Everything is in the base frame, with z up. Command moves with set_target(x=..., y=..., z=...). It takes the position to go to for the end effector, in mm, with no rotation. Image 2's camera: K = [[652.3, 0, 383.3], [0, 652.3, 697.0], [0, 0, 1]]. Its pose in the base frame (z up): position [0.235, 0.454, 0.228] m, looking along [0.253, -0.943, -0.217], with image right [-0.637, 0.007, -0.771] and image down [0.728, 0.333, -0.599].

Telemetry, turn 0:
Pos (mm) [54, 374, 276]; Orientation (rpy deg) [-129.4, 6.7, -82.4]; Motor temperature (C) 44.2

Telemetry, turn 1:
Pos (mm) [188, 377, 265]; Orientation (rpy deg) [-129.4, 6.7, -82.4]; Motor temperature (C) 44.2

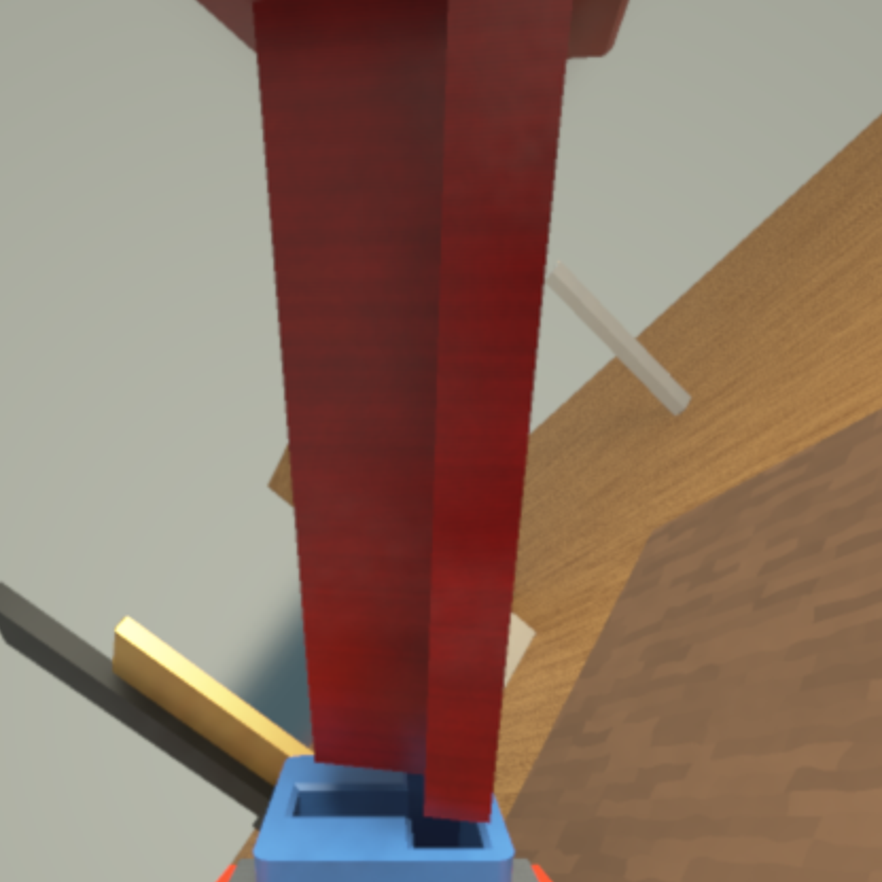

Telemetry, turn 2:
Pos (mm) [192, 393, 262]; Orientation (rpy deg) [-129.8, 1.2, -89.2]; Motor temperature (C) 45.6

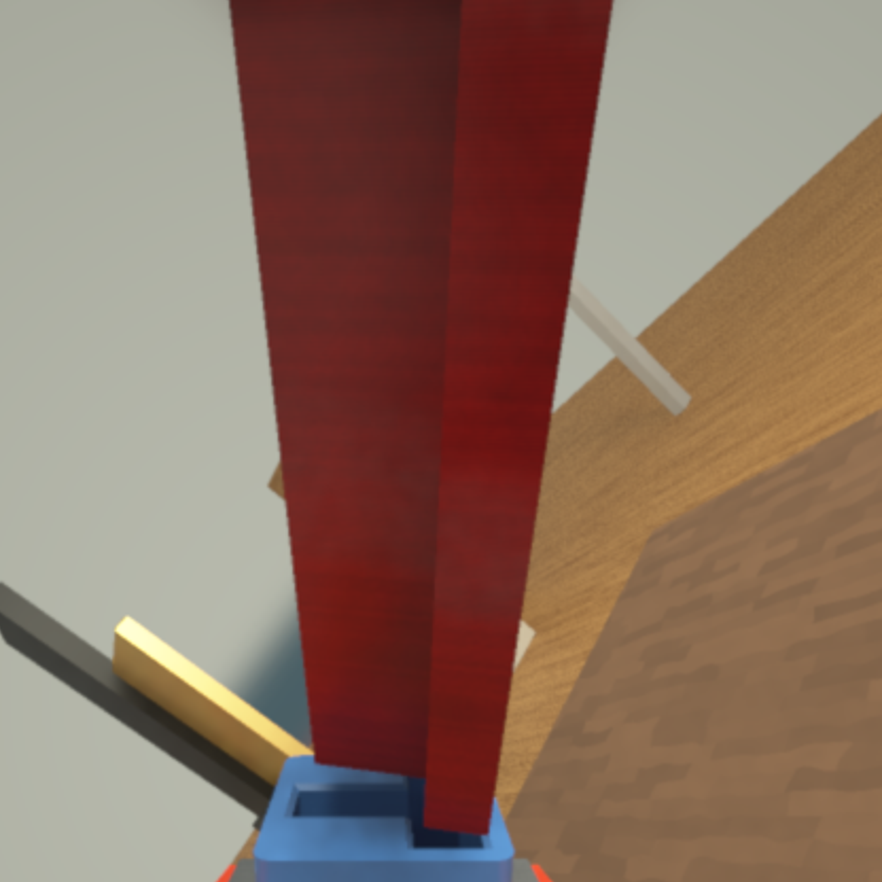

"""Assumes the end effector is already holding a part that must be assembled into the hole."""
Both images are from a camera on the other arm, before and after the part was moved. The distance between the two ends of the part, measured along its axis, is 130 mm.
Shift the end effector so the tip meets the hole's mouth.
set_target(x=201, y=394, z=260)
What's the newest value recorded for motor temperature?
45.6 C
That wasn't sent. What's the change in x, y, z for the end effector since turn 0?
[138, 19, -14]
